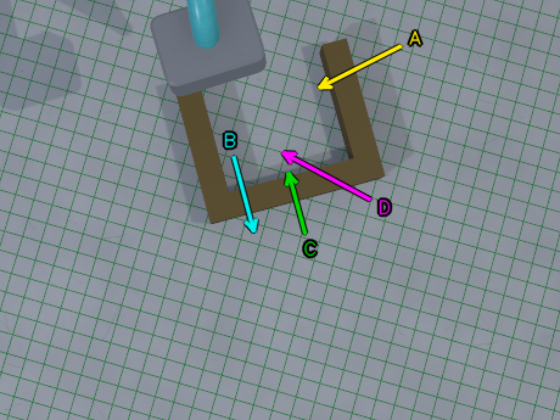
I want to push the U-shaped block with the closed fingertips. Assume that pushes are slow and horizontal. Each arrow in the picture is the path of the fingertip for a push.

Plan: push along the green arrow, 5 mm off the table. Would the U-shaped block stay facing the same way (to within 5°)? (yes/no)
yes
